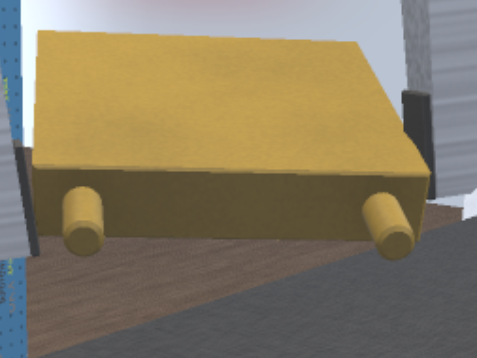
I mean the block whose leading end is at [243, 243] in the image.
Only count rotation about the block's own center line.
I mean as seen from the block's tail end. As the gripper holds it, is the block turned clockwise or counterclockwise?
Counterclockwise
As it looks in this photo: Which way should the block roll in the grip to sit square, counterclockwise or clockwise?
Counterclockwise
